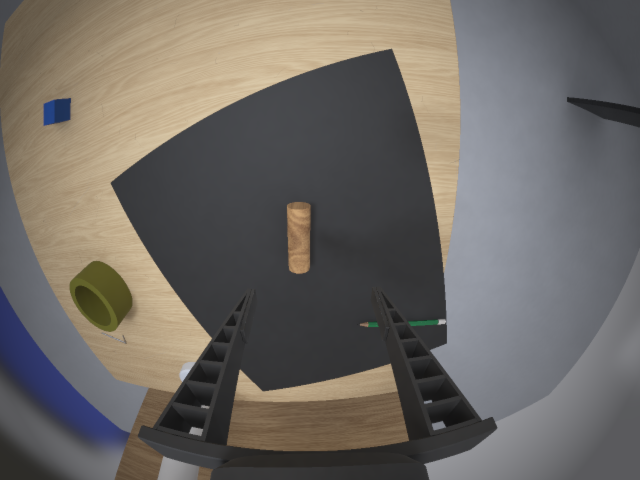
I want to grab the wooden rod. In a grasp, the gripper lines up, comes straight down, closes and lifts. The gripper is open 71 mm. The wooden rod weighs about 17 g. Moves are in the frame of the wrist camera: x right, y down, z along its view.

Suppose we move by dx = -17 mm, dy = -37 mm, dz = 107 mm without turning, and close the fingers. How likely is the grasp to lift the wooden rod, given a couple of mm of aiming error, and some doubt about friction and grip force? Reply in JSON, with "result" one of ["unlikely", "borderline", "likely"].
{"result": "likely"}

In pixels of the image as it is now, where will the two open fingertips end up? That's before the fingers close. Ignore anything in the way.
[265, 237] and [334, 236]

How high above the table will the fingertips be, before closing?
10 mm
